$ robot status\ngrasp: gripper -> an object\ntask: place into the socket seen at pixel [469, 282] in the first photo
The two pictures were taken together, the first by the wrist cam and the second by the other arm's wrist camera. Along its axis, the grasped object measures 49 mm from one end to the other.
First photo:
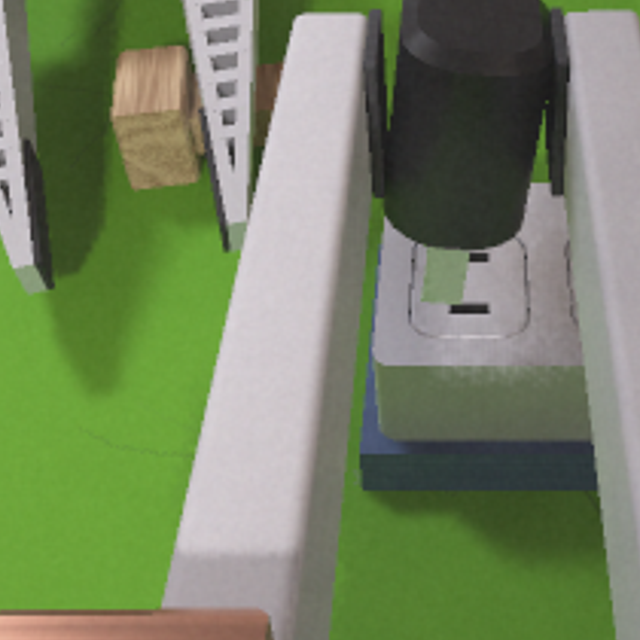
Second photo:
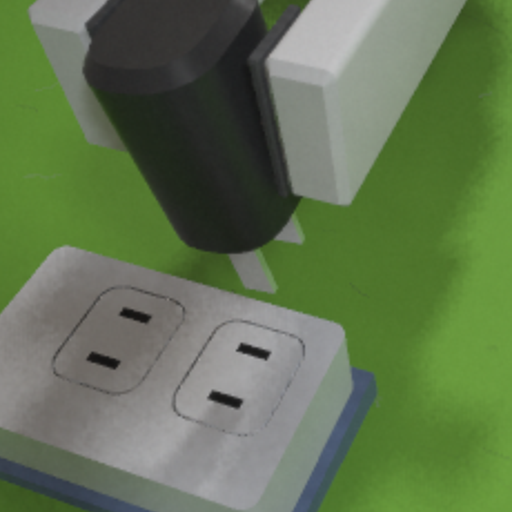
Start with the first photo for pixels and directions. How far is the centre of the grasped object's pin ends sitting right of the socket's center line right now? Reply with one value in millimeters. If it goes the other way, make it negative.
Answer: -4.7

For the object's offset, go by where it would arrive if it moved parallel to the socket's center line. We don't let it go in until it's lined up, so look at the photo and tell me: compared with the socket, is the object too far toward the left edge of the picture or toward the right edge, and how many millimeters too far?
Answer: Toward the left edge, 4.7 mm

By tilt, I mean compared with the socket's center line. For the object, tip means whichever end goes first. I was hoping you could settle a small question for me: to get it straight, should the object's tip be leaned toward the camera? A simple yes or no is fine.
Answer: No

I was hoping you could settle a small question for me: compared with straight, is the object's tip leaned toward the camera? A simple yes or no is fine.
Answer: Yes

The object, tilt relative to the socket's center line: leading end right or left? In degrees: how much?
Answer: Left, 7 degrees

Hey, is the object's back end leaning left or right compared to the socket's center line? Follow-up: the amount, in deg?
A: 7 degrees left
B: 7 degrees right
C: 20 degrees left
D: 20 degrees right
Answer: B

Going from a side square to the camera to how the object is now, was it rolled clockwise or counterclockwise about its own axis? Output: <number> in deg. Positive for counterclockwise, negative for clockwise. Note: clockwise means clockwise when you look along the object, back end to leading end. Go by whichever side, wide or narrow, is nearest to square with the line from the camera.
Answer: 5

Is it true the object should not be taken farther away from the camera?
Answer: No

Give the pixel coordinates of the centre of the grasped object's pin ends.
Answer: (441, 273)

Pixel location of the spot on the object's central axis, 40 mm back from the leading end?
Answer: (471, 62)

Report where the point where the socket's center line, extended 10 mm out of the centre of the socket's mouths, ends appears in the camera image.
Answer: (468, 241)

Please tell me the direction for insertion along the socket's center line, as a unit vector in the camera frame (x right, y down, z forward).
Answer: [0.01, 0.82, 0.57]

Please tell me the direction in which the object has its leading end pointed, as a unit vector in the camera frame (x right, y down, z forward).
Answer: [-0.12, 0.84, 0.52]

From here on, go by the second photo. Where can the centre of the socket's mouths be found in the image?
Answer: (239, 374)

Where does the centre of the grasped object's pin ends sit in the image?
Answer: (276, 264)

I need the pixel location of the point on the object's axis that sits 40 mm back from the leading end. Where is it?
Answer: (189, 74)

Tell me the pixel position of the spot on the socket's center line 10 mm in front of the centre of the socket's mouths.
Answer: (228, 345)

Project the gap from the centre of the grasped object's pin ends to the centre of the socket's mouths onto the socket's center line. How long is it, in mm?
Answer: 18.2 mm

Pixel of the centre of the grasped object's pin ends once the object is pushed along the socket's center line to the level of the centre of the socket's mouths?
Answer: (291, 323)

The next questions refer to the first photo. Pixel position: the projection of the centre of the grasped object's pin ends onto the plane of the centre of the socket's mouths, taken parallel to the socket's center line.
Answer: (443, 350)

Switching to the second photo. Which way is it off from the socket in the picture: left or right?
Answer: Right

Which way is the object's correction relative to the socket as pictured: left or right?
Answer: Left

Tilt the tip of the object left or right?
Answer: Left

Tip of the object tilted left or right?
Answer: Right

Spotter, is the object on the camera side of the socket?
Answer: No

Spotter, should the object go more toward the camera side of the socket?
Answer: Yes
